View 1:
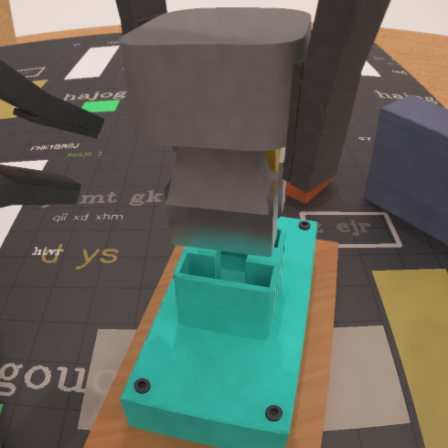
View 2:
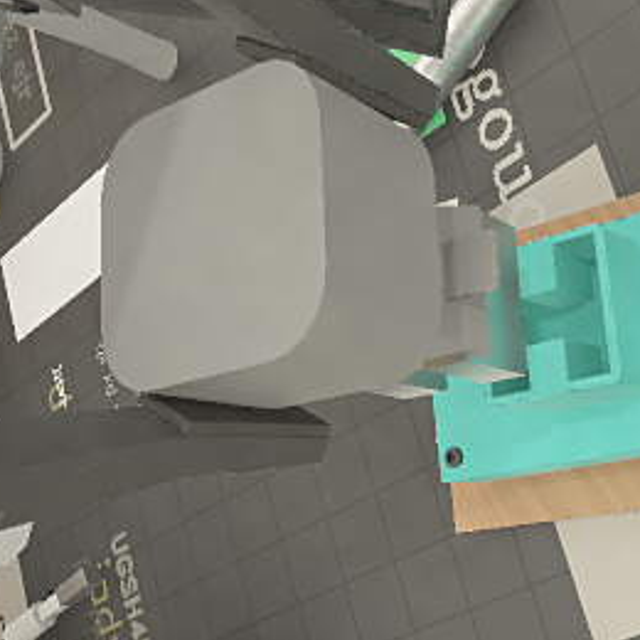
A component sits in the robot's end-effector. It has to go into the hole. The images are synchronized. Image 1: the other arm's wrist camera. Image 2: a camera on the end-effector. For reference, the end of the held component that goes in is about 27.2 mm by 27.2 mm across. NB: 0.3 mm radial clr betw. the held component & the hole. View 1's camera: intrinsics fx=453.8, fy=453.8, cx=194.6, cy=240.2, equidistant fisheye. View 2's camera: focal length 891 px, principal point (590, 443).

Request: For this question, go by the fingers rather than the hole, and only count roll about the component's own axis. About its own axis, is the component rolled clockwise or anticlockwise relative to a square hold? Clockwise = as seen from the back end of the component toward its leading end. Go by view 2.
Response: anticlockwise

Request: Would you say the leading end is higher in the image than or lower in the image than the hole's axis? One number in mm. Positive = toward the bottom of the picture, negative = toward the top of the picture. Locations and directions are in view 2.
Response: +4

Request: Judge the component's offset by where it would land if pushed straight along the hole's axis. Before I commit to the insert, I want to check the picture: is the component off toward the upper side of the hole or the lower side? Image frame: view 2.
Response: It's off toward the lower side in the picture.

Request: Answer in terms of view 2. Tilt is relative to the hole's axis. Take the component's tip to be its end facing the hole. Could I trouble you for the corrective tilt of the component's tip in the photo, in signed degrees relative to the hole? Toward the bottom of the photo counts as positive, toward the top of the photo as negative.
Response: -2.9°

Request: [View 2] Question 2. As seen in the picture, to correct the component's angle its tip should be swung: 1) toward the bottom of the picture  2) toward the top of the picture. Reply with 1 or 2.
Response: 2

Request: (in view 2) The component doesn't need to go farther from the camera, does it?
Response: No, it doesn't.

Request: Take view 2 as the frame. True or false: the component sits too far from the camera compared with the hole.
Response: True
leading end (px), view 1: (232, 222)
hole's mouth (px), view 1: (233, 250)
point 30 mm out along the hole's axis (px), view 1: (234, 169)
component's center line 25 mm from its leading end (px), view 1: (228, 144)
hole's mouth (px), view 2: (541, 317)
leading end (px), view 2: (462, 317)
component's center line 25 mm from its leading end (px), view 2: (369, 286)
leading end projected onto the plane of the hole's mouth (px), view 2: (513, 329)
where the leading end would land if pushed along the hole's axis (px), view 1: (231, 265)

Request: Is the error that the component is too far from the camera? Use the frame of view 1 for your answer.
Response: No

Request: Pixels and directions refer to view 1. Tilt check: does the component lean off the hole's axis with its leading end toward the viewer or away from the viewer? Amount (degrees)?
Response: 1.5 deg toward

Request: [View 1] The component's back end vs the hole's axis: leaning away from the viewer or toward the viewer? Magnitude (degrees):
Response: 1.5 deg away

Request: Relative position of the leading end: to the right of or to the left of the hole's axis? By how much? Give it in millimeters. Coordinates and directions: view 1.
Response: 0 mm
